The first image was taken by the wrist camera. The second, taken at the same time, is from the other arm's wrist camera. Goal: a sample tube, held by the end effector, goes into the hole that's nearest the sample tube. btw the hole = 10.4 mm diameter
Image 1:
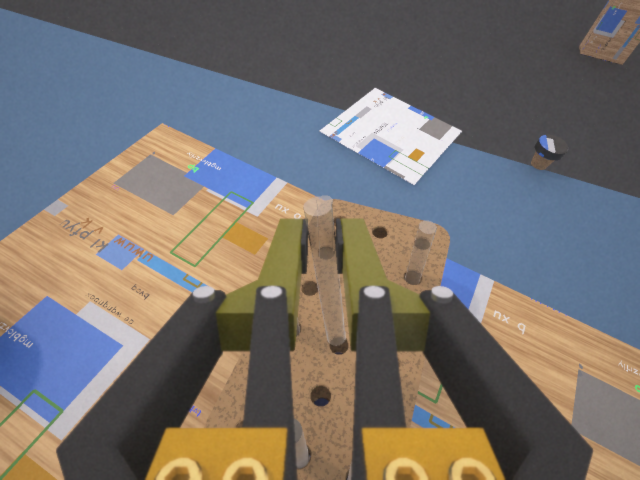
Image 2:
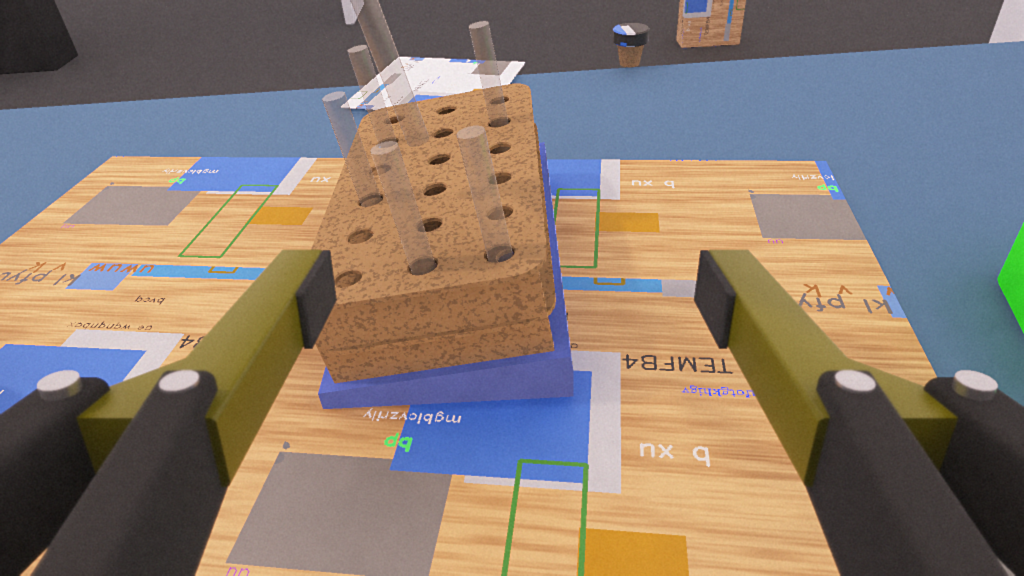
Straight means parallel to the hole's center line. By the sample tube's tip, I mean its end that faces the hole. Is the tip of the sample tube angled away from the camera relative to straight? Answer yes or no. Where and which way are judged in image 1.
no

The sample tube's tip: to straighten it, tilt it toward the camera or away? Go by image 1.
Away, by 4°.

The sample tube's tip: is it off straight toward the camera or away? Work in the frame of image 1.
Toward, by 4°.

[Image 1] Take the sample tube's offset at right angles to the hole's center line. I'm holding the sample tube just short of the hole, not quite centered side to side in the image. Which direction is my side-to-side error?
Leftward.

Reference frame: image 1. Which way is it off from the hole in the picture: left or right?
Left

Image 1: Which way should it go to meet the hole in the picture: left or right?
Right

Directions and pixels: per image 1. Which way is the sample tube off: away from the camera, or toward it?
toward

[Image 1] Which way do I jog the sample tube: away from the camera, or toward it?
away

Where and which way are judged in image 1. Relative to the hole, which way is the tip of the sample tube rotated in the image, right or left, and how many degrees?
Right, 4 degrees

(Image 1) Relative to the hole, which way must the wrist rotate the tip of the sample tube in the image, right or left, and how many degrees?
Left, 4 degrees
